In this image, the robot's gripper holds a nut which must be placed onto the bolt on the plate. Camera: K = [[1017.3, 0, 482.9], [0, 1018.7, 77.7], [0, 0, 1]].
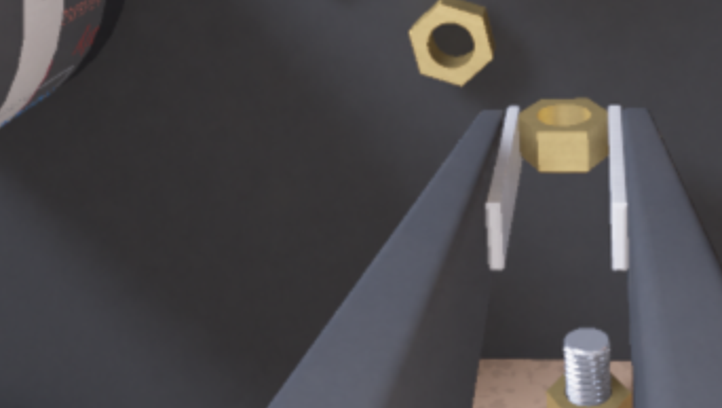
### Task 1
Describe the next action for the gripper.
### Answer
Swing the nut's back end 3° to the far side, pivoting on its leading end. Shift the nut 3 mm right and 4 mm to the far side. Then guide it straight on.
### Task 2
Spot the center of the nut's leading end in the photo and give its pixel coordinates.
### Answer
(564, 154)
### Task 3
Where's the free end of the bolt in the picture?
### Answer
(587, 339)
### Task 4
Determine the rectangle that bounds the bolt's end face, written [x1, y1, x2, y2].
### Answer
[564, 327, 609, 352]
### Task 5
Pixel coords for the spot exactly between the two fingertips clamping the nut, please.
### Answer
(564, 133)
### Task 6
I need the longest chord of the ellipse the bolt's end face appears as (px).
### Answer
45
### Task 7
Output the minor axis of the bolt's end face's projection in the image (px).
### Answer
25
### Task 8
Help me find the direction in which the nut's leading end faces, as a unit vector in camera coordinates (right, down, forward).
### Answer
[0.06, 0.93, 0.36]
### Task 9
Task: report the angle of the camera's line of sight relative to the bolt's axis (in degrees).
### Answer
57
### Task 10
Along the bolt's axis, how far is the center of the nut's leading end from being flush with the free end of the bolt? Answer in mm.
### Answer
36 mm
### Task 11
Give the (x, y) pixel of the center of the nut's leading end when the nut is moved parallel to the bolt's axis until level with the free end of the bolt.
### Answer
(570, 352)
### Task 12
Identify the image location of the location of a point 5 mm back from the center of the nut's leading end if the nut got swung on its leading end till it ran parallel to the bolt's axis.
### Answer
(563, 124)
